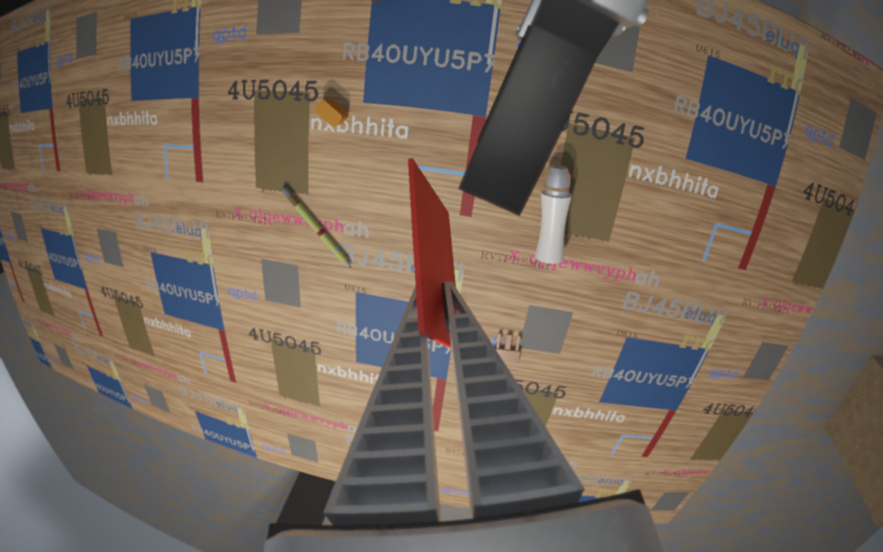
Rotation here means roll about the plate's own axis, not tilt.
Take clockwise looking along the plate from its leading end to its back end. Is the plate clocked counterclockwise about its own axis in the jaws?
no
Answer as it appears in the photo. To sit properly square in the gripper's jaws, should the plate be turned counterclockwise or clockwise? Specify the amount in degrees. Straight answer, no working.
16° clockwise
